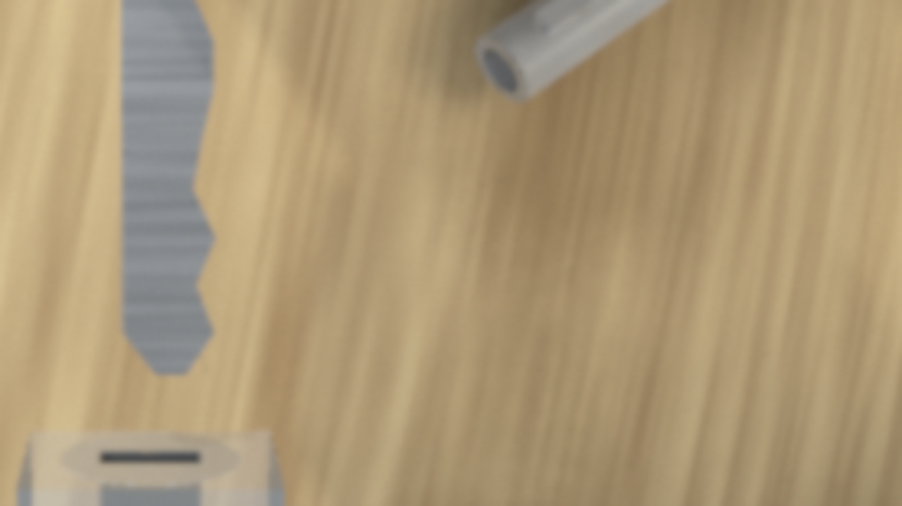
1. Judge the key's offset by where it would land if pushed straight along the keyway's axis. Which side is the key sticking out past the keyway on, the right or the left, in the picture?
right

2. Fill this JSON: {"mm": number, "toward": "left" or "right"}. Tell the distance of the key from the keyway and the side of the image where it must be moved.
{"mm": 1.4, "toward": "left"}
